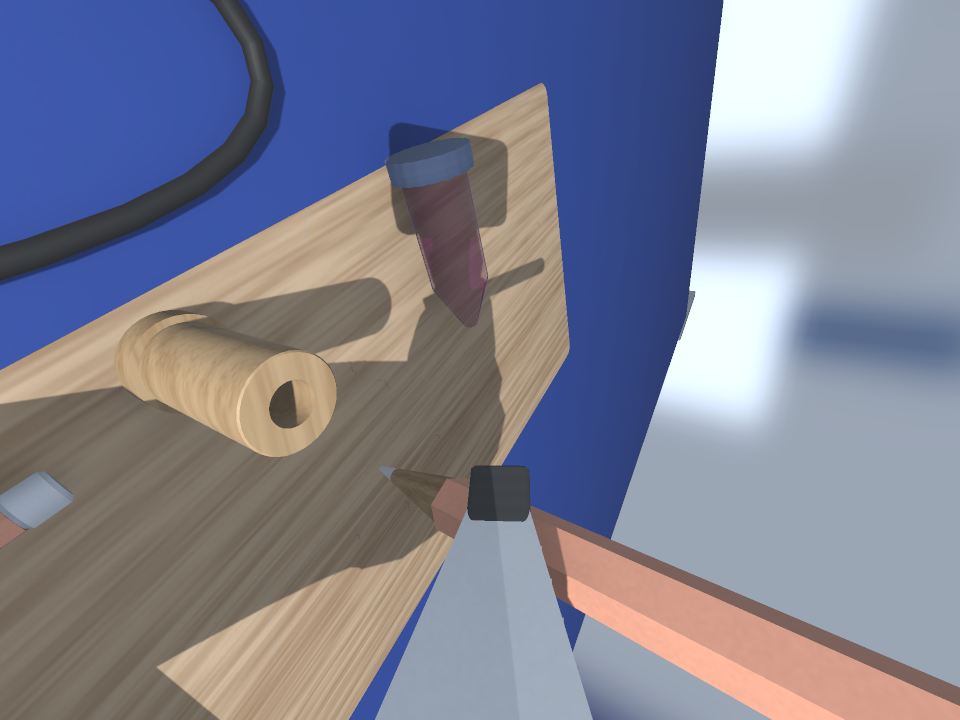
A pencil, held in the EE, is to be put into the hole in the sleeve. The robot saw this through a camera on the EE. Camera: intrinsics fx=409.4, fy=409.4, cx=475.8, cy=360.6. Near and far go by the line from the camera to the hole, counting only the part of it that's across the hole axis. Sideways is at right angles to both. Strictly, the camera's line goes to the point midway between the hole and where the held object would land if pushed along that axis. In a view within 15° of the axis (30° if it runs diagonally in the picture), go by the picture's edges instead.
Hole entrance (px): x=293, y=404
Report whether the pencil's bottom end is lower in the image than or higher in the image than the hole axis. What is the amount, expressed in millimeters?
5.1 mm lower
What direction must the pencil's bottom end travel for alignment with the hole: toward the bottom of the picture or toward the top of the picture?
Up
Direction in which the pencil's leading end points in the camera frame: [-0.76, -0.13, 0.64]
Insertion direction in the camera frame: [-0.84, -0.18, 0.51]
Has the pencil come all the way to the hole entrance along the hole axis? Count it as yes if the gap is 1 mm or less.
No
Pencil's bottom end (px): x=381, y=468
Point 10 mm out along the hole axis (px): x=323, y=415
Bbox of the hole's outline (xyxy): [269, 379, 314, 428]
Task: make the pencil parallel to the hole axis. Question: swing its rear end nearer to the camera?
No
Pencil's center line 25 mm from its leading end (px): x=471, y=512
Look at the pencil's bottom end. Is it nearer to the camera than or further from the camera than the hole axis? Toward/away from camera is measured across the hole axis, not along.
Further
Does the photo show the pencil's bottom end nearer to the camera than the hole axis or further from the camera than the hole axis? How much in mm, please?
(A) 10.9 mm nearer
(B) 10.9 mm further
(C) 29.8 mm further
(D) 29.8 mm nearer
B
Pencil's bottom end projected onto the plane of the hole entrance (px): x=318, y=440
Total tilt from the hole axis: 9 deg
